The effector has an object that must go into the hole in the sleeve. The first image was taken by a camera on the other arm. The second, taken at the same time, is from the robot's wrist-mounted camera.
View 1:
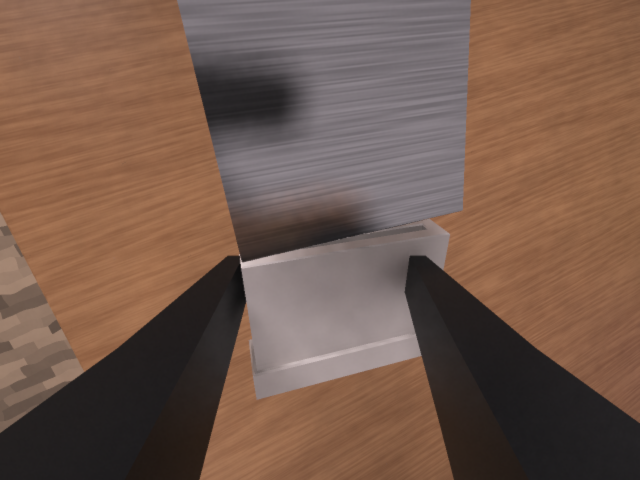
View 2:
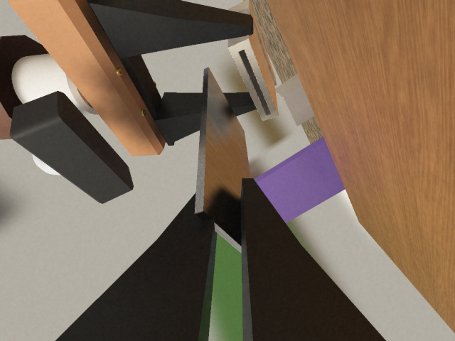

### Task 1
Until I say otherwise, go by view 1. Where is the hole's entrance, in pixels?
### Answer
(346, 238)
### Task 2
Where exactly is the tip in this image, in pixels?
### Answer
(358, 232)
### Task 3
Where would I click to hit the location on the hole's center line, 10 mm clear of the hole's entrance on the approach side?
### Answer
(347, 208)
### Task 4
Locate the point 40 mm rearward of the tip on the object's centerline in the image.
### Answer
(340, 33)
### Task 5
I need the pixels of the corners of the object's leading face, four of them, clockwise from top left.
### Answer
(241, 257), (454, 207), (462, 211), (242, 263)
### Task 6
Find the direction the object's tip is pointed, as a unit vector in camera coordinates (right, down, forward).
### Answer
[0.12, 0.92, 0.38]
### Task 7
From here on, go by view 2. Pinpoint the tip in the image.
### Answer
(226, 103)
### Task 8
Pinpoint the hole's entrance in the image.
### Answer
(256, 86)
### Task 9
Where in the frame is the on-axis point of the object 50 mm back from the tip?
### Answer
(230, 158)
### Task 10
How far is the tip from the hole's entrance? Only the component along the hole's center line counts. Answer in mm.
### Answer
12.6 mm
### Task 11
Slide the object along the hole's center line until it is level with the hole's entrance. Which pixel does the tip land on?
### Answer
(227, 91)
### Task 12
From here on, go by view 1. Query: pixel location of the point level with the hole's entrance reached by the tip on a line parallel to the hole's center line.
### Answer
(356, 277)
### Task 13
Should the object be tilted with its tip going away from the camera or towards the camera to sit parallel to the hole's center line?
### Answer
away
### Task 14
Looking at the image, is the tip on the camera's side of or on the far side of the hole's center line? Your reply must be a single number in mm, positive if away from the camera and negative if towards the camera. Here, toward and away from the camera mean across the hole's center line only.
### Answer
-20.1
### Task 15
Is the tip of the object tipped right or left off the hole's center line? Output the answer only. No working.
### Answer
right
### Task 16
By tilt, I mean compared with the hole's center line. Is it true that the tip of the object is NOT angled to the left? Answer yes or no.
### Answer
yes
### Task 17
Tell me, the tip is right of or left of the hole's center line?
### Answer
right
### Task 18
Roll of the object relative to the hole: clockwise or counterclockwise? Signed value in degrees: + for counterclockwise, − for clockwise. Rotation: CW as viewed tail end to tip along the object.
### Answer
0.3
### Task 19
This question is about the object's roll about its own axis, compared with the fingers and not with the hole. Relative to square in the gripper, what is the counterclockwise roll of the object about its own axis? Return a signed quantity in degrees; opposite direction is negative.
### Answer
26.4
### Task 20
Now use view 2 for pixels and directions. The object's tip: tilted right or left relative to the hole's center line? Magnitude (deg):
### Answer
left, 4.6°
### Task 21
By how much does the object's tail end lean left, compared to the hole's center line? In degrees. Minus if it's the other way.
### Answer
-4.6
